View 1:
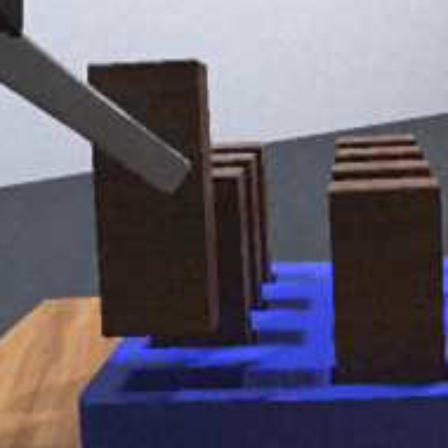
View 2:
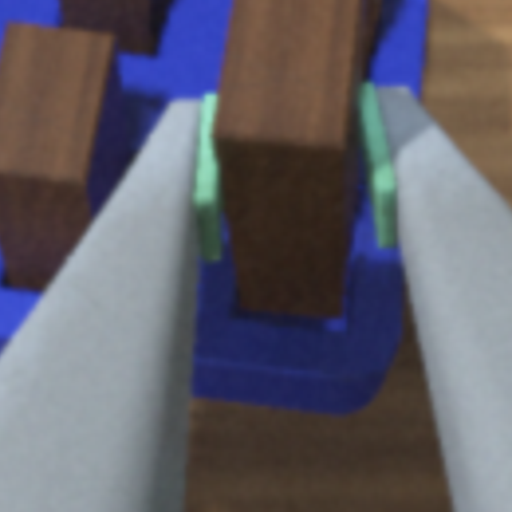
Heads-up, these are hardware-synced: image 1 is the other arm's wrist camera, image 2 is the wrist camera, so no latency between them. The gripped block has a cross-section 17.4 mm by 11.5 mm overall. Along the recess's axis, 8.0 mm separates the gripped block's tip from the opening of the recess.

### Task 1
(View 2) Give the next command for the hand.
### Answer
Tilt the gripped block's top 6° right, pivoting on its lower end. Move the gripped block 2.8 mm away from the camera. Then guide it straight in.
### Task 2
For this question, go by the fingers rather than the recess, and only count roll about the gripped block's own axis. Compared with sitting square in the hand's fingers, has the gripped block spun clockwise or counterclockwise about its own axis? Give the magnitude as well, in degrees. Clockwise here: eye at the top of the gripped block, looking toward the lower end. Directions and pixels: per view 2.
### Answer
Clockwise, 10°
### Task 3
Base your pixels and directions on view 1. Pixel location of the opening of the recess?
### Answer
(182, 378)
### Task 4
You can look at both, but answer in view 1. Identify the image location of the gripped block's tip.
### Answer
(162, 331)
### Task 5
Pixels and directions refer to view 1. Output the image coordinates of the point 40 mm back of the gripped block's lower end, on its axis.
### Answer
(149, 84)
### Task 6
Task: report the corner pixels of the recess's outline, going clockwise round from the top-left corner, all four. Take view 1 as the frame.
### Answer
(131, 369), (245, 365), (238, 387), (116, 391)
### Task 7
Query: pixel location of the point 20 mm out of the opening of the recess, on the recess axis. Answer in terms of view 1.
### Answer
(175, 258)
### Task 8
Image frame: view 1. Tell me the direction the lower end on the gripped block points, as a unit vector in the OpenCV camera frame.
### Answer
[0.04, 1.00, 0.08]
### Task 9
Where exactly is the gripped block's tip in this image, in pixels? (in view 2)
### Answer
(301, 244)
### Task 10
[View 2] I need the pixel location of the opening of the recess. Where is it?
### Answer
(298, 247)
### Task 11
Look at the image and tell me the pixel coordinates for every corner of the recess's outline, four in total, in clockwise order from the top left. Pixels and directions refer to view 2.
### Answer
(254, 169), (360, 183), (345, 330), (233, 315)
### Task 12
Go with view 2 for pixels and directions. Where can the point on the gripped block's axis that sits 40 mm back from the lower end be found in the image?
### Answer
(290, 71)
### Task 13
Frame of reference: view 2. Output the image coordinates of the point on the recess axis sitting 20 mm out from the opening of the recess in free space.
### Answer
(311, 179)
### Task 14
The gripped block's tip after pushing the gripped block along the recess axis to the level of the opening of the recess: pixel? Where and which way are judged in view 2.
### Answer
(296, 269)
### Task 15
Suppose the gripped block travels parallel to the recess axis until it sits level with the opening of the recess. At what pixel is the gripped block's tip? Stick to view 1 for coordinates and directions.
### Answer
(165, 379)
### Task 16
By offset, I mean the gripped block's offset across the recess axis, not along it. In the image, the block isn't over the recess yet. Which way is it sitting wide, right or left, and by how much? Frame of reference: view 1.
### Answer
Left, 2.8 mm
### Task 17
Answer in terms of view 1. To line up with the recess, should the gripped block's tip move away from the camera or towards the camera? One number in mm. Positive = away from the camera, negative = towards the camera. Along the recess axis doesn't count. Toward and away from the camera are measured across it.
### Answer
-0.4
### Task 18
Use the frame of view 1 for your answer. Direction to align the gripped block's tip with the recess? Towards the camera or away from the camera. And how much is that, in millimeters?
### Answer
Towards, 0.4 mm
